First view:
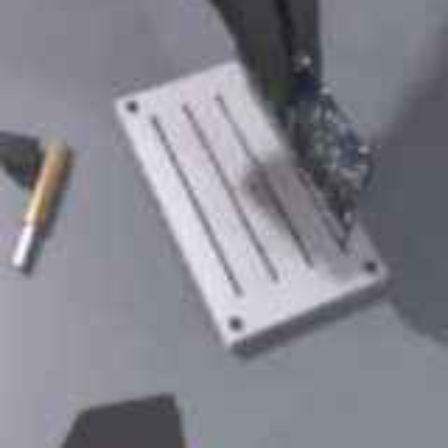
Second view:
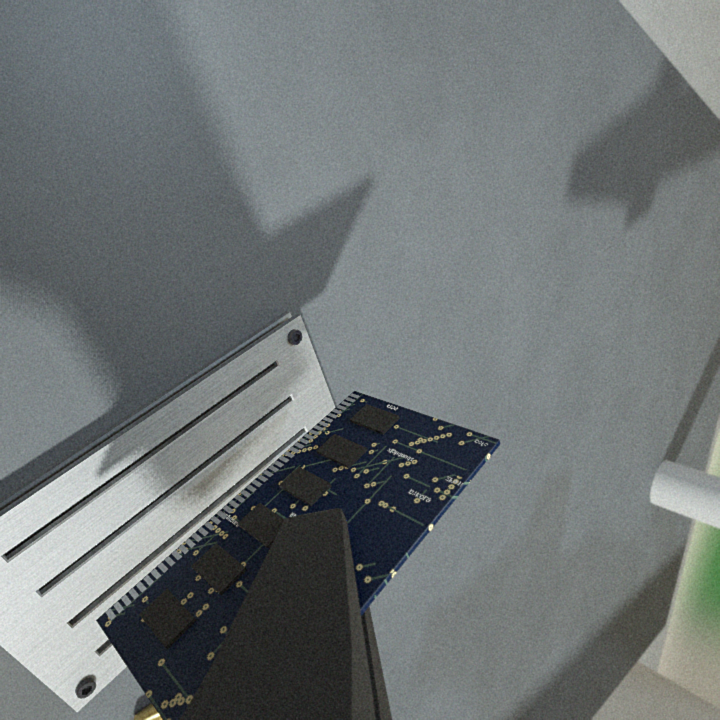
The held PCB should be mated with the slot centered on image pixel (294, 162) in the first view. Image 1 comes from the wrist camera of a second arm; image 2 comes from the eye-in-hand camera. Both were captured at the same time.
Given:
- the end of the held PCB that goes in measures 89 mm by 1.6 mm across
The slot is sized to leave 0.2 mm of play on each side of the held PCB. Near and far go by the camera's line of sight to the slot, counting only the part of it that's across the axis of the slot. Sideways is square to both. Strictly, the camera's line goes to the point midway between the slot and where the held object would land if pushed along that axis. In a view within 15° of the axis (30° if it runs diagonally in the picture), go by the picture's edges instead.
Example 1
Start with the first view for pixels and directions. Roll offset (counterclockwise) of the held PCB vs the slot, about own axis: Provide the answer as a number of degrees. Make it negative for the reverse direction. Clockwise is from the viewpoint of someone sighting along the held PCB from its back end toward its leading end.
1
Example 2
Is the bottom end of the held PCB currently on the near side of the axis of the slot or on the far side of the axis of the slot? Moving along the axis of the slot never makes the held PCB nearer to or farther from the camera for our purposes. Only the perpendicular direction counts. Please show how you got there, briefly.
The first view: leading end at (286,145), slot at (294,162)
The second view: leading end at (246,488), slot at (161,446)
Let g be the gap along the axis, d the offset away from the first view's camera, and s the offset to the right in the first view
s ≈ -3.7 mm
In the first view it looks 5.6 mm out along the axis: 0.55 g + 0.84 d + 0.01 s = 5.6
In the second view it looks 24.5 mm out along the axis: 0.53 g - 0.64 d - 0.55 s = 24.5
Solving: g = 28.2 mm, d = -11.8 mm
Answer: near side
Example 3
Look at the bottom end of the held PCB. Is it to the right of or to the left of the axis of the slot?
left
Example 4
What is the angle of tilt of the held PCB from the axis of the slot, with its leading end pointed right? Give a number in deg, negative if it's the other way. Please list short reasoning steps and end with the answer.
Leading end at (286,145)
50 mm back along its center line: (302,61)
If it were straight, that would be at (298,60)
The difference has a component of 4.3 px right
At about 3.1 px/mm, that's 4.3 / 3.1 = 1.4 mm
Its back end leans asin(1.4 / 50) = 2° that way, so its leading end points left
Answer: -2
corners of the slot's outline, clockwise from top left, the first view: (247,86), (252,84), (346,247), (342,249)
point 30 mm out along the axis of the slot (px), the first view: (300,119)
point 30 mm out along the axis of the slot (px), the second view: (212,485)
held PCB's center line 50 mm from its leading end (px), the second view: (378,574)
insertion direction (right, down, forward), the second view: [-0.70, -0.21, 0.69]
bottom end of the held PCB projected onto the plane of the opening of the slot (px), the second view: (197,453)
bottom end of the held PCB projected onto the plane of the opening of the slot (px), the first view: (281,184)
